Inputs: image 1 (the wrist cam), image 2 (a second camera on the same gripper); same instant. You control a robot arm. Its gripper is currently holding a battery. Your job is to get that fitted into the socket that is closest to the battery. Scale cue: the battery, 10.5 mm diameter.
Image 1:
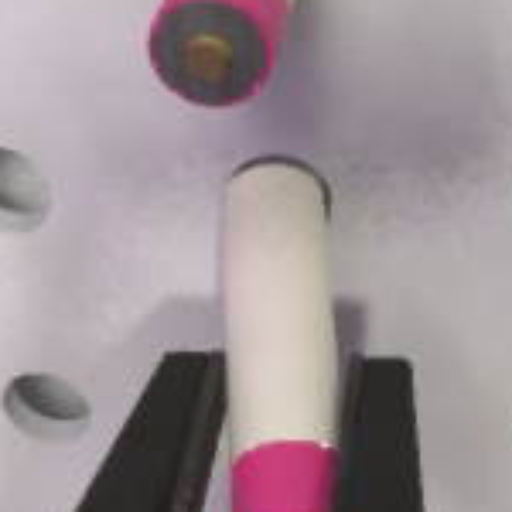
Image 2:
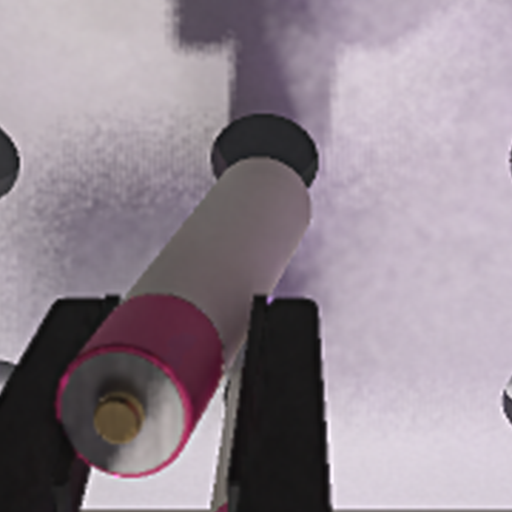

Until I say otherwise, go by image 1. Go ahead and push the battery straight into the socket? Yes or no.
No. Swing the battery's rear end 12 deg left and 12 deg toward the camera, pivoting on its leading end. Shift the battery 0.8 mm right and 2.6 mm away from the camera. Then push it straight in.
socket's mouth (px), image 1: (279, 199)
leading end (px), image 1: (272, 197)
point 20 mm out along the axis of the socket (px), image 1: (253, 307)
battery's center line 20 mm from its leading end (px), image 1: (280, 346)
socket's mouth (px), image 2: (264, 160)
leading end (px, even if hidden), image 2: (262, 205)
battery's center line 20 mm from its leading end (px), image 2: (210, 282)
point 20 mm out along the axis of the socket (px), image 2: (246, 280)
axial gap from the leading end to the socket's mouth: 4.1 mm
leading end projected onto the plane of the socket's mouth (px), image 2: (266, 182)
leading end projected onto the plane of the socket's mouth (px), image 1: (277, 177)
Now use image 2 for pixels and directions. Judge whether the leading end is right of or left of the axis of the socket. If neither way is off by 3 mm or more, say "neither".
neither
